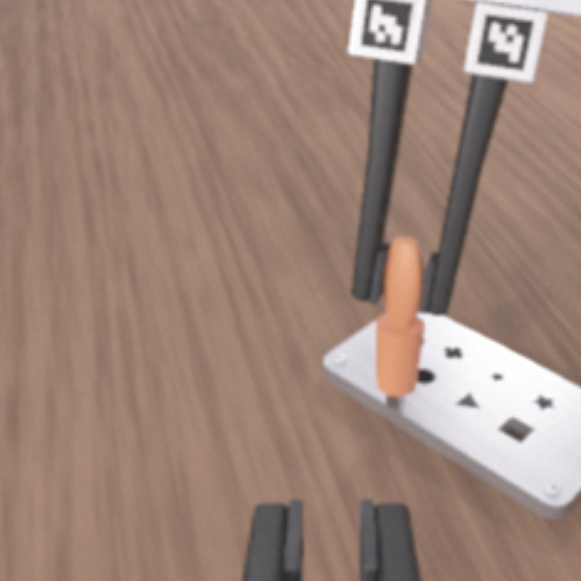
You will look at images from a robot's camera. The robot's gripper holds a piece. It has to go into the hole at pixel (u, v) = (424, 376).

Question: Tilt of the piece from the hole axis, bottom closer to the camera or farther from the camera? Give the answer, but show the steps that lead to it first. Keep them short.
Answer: Bottom at (394,403)
50 mm back along its center line: (405,258)
If it were straight, that would be at (405,272)
The difference has a component of 16.5 px farther from the camera
At about 1.98 px/mm, that's 16.5 / 1.98 = 8.3 mm
Its top leans asin(8.3 / 50) = 10° that way, so its bottom points closer to the camera
So: Closer
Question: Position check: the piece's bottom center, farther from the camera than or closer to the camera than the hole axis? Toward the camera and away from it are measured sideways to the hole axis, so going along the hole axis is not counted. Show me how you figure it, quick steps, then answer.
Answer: Bottom at (394,403), hole at (424,376)
Gap along the axis ≈ 1.2 mm
Pushed straight in, it lands at (394,405)
Its miss has a component of 32.5 px closer to the camera
Scale that way ≈ 2.09 px/mm
Offset = 32.5 / 2.09 = 15.6 mm
So: Closer
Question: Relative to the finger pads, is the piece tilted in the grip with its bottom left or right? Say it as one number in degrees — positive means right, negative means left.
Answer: 5
